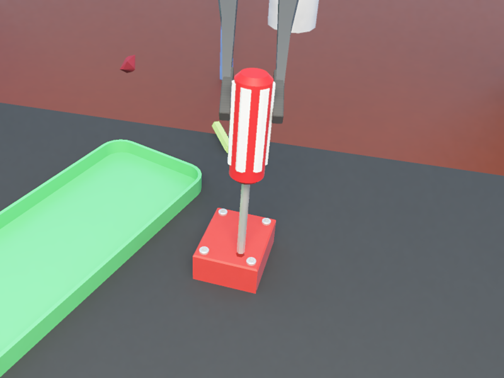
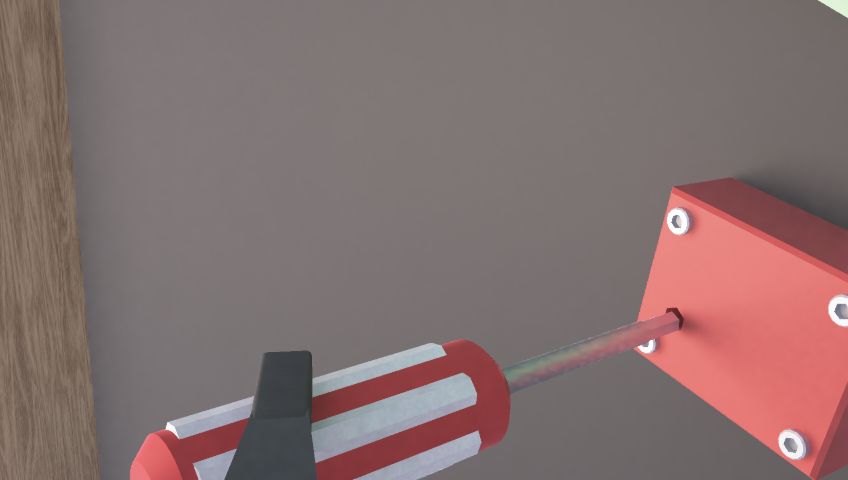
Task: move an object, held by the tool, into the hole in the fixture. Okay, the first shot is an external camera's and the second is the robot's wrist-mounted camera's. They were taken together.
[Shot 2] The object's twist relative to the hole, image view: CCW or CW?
CCW

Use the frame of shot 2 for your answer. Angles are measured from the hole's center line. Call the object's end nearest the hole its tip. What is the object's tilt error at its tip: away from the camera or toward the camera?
The tip is off by 3° away from the camera.

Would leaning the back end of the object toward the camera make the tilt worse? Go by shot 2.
Yes

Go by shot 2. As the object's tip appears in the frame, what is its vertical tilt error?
Tip tilted up

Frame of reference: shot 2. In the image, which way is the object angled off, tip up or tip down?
Tip up
